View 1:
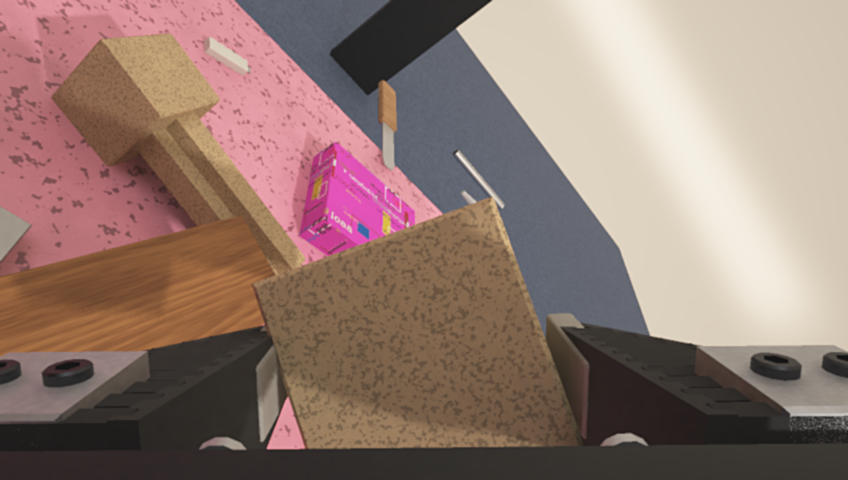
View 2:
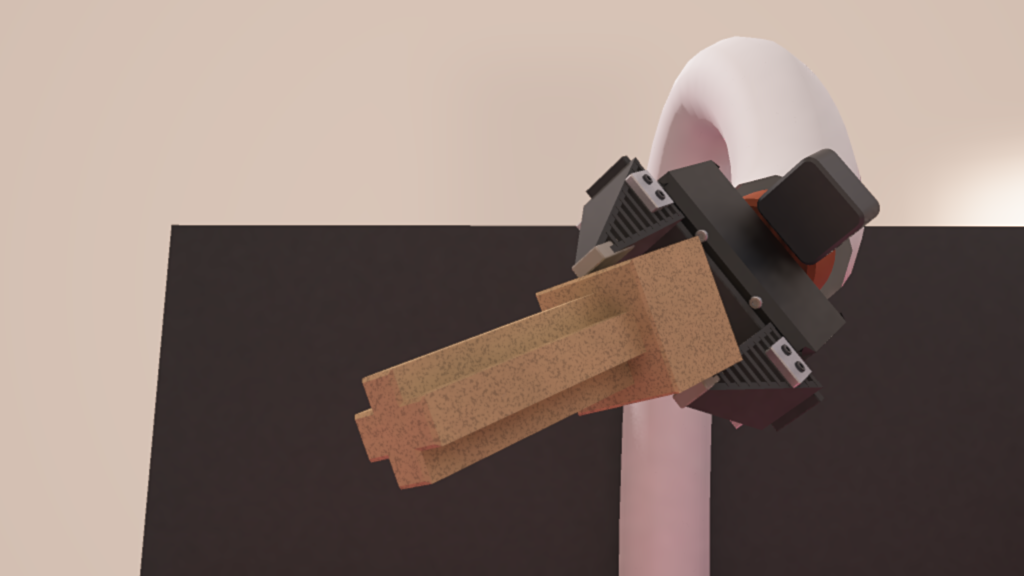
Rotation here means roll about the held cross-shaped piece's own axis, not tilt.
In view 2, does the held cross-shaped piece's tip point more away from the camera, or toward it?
toward

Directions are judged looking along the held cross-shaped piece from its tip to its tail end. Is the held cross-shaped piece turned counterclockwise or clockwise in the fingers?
clockwise

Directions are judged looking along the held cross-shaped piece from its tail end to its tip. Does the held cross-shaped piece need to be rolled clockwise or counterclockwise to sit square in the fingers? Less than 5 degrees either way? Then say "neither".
clockwise

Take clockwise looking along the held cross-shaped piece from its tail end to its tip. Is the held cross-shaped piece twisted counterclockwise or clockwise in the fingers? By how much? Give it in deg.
counterclockwise, 19 degrees

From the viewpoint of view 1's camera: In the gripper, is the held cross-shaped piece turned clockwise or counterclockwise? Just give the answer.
counterclockwise
